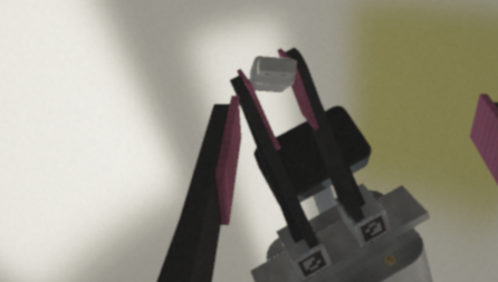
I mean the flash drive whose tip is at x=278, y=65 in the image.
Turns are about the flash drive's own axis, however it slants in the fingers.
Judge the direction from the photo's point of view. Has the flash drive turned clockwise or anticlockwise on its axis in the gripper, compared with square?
clockwise
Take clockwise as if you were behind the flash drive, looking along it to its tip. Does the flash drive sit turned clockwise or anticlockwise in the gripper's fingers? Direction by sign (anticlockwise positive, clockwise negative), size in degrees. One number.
31
